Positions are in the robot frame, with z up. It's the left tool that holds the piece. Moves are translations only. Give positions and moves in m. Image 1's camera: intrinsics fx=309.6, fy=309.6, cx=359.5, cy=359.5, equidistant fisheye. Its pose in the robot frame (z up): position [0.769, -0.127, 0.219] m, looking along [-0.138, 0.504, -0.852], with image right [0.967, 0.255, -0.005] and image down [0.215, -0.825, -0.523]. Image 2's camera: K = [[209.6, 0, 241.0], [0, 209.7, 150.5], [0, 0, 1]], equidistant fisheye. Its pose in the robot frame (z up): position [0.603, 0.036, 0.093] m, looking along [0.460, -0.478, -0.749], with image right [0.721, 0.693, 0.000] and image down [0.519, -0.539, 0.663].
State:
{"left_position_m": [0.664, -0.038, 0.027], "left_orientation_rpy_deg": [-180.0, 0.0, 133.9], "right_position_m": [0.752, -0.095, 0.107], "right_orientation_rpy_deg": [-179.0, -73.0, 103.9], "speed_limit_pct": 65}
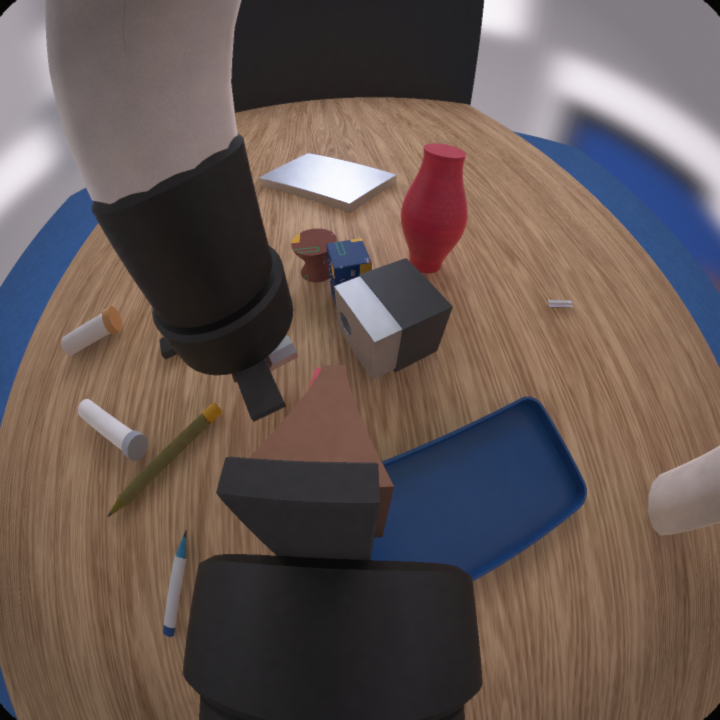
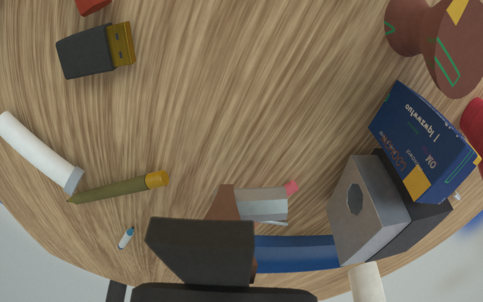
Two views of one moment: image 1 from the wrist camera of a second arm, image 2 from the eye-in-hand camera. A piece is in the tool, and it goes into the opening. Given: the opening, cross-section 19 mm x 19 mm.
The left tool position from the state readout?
[0.664, -0.038, 0.027]
